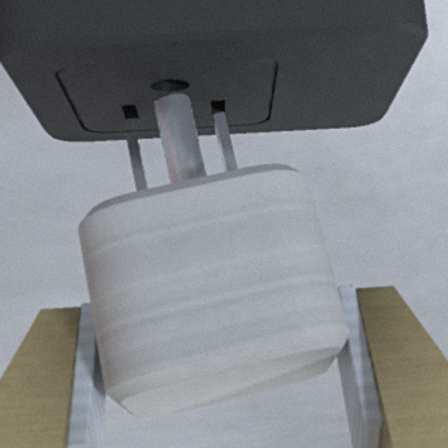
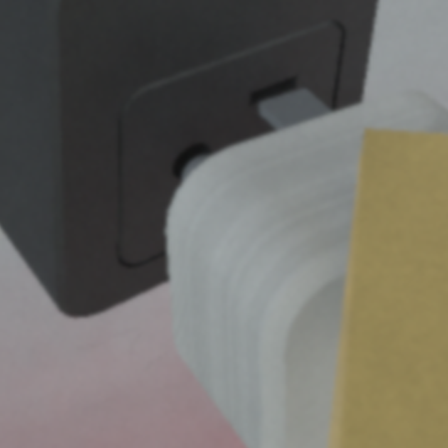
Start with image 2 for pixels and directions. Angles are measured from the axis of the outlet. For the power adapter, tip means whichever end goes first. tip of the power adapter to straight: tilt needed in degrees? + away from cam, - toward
-11°
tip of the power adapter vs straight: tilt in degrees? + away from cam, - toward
+11°
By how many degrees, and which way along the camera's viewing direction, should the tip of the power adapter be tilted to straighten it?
11° toward the camera
